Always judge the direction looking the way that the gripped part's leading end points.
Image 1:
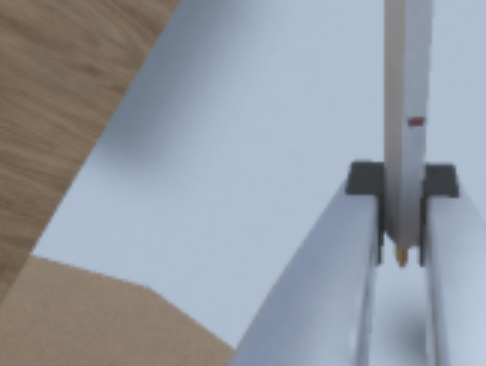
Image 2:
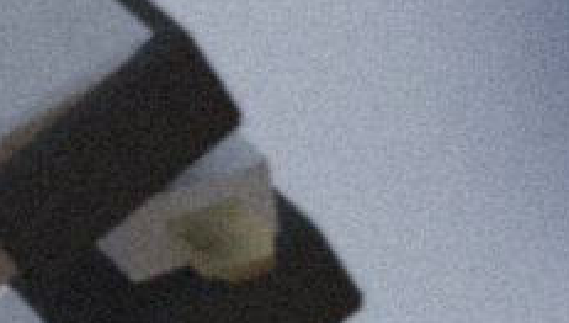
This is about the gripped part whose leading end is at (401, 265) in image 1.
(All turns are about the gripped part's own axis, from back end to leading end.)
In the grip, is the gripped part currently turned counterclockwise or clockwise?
Counterclockwise
